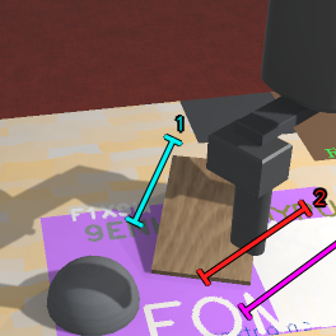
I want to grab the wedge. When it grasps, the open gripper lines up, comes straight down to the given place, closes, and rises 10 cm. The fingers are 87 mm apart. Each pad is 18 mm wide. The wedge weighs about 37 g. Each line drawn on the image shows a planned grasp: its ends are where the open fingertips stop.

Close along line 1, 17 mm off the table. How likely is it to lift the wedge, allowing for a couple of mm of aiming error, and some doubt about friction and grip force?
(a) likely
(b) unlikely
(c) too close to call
b
